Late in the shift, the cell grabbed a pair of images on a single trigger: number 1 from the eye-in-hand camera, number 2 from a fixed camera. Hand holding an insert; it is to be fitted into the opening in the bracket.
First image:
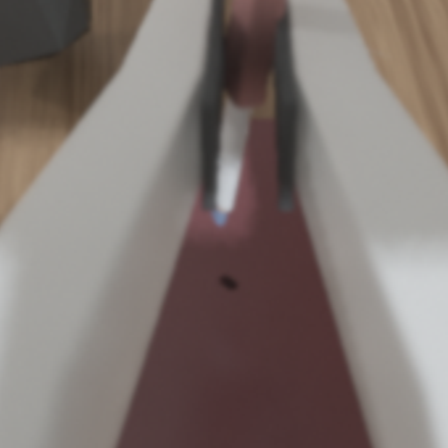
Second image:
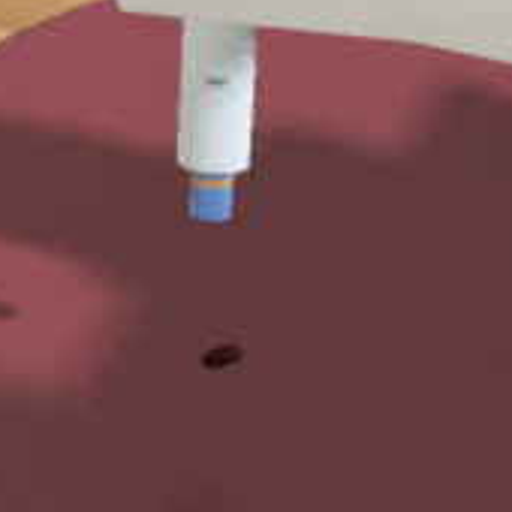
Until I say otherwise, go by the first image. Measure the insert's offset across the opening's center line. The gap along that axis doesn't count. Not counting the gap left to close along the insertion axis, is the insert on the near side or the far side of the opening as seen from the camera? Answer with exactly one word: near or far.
far
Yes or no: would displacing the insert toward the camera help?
Yes
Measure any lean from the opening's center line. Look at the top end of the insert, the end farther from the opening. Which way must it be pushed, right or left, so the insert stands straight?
Left
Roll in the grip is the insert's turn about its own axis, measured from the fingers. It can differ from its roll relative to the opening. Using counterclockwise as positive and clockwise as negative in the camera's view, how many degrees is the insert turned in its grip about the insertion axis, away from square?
+21.3°
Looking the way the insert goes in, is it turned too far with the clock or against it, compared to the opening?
With it
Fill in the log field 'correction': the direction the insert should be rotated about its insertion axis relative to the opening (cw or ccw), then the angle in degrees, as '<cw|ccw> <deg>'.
ccw 32.4
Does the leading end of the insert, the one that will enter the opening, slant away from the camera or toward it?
toward
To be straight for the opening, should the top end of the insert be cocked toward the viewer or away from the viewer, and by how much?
Toward the viewer, 2.6°
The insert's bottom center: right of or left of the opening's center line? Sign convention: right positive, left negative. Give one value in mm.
-2
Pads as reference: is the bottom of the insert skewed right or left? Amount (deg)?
left, 7.5°
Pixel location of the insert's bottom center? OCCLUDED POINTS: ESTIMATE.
[218, 217]
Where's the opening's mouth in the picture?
[228, 282]
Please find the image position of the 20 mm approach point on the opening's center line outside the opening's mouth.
[227, 221]
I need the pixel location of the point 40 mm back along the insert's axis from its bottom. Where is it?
[250, 42]
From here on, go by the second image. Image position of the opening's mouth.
[222, 356]
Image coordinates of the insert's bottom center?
[210, 214]
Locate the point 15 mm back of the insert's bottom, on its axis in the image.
[217, 74]
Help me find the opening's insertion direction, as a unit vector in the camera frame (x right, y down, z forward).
[-0.03, 0.65, 0.76]
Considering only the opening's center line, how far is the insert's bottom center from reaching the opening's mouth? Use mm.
20 mm
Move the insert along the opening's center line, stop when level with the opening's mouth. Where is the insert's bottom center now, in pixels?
[202, 363]
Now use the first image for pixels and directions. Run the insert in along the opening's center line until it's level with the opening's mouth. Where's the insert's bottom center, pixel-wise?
[220, 277]
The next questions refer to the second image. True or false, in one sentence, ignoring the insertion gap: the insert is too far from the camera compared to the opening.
False, it is not too far from the camera.
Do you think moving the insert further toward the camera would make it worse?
Yes
